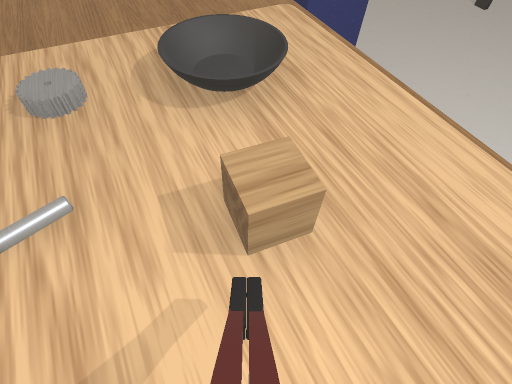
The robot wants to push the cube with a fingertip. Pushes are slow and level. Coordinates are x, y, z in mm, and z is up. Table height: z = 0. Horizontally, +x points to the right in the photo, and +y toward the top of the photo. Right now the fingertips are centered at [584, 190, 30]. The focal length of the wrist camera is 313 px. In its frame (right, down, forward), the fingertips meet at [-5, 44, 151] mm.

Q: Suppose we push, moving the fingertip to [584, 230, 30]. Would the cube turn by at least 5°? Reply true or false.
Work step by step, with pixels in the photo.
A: The push goes from [246, 283] to [248, 213].
In the photo, it goes mostly up.
The center of mass is at [268, 195]. Projected to the push's height, it's at [269, 188].
The push's line passes left of the center of mass.
Pushing up, left of the center of mass, turns it clockwise.
Answer: true
